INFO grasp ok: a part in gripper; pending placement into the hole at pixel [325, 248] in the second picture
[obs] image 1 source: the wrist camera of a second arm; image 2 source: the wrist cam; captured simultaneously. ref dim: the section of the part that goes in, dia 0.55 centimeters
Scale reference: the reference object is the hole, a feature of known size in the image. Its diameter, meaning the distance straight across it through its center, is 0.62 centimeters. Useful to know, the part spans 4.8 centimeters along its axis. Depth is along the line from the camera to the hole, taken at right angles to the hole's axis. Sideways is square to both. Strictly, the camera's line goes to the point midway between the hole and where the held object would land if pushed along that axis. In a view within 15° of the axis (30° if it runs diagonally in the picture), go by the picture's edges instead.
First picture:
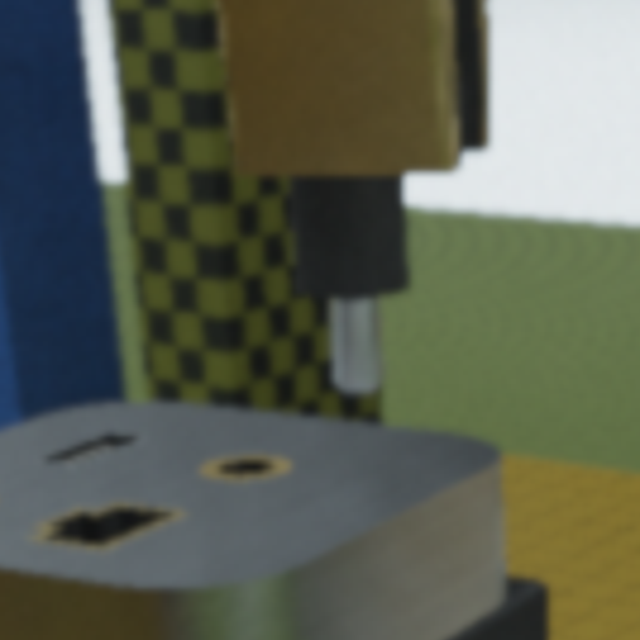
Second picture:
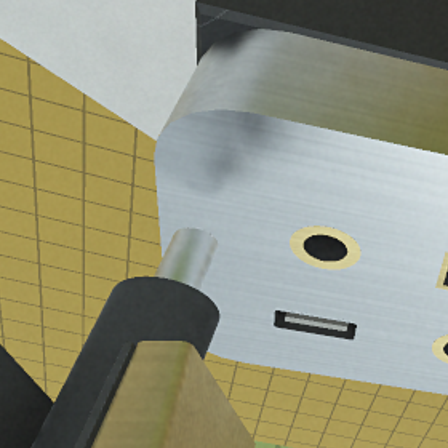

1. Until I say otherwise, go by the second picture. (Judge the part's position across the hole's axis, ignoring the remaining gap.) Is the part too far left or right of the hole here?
left
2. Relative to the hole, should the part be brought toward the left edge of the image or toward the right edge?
It should be brought toward the right edge.
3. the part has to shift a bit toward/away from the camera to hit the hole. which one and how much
away, 3 mm
